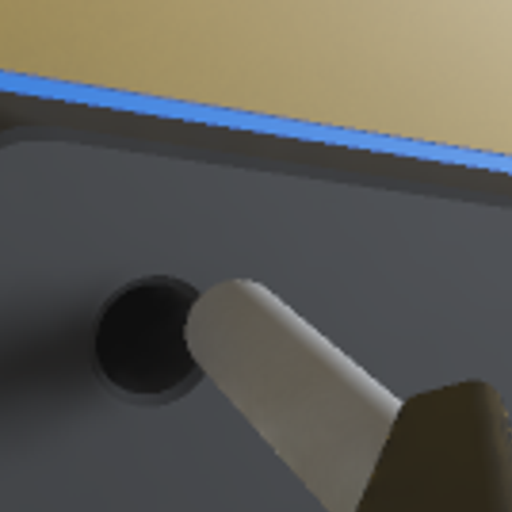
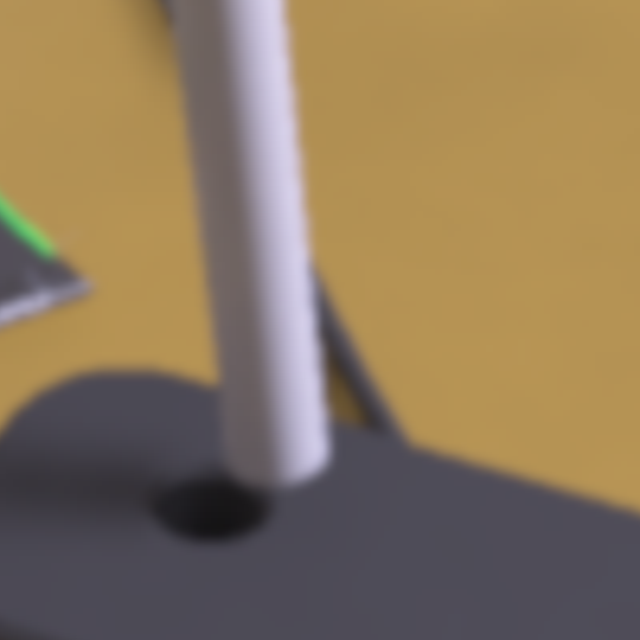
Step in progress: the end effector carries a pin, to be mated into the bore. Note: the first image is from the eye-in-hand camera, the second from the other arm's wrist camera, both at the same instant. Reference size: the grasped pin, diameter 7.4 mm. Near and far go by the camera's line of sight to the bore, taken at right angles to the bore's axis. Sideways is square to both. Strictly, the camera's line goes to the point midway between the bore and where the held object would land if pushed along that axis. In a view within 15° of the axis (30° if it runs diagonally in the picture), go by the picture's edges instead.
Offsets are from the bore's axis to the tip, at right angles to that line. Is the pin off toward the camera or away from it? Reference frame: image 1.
away
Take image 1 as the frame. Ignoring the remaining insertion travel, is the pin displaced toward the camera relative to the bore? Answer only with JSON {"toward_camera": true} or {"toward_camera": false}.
{"toward_camera": false}
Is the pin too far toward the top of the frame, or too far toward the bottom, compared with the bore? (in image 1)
Too far toward the top
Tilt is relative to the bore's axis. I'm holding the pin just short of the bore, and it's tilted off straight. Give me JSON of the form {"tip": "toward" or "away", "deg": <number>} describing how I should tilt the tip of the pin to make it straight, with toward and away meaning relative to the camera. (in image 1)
{"tip": "toward", "deg": 6}
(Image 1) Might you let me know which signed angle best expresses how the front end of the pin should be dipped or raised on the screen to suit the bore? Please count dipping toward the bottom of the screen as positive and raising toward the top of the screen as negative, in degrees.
+5°
